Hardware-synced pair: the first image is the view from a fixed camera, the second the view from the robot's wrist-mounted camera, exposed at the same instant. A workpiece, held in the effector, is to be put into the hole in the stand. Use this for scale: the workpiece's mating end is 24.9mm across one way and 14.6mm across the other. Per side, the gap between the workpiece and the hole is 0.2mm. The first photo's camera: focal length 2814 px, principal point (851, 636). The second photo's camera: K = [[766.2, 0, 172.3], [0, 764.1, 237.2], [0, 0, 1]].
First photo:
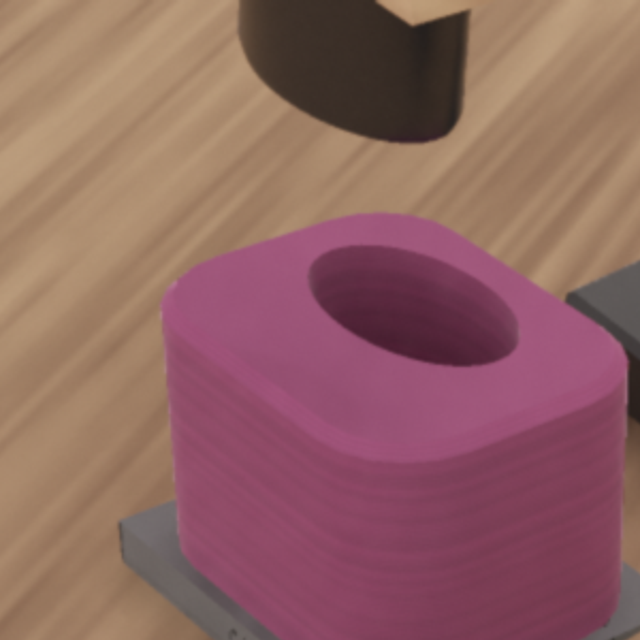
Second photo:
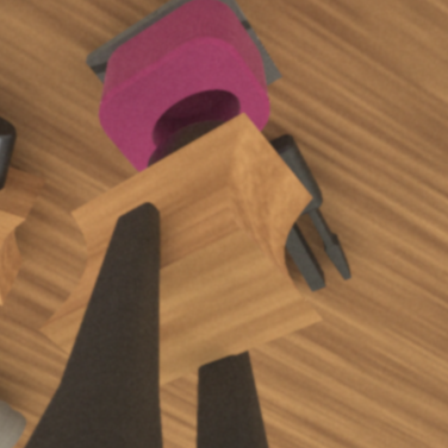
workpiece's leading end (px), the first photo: (349, 79)
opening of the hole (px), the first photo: (412, 303)
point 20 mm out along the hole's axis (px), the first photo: (408, 102)
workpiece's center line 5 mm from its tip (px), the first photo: (351, 27)
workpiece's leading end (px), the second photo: (194, 152)
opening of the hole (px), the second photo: (195, 122)
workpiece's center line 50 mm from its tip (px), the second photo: (177, 314)
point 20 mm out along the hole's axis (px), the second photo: (196, 164)
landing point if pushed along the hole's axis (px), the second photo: (193, 104)
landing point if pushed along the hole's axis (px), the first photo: (356, 307)
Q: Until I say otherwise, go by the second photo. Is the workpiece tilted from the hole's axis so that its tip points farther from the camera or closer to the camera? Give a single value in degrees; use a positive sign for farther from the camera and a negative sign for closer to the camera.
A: -4
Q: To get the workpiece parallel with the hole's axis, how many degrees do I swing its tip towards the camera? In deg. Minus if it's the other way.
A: -4
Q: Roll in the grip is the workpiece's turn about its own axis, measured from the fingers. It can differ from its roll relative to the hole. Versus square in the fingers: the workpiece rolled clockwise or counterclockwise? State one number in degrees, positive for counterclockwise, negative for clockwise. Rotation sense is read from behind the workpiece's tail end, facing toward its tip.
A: 3
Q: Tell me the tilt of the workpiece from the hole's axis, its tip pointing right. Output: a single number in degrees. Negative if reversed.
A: 4
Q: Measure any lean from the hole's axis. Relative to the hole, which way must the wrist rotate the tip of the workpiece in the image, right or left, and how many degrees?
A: Left, 4 degrees
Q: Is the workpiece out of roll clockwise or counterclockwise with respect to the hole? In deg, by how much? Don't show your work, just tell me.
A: counterclockwise, 3°
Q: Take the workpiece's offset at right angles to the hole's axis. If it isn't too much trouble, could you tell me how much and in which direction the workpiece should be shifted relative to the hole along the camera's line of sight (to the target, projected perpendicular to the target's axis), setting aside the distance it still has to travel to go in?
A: 5.1 mm away from the camera
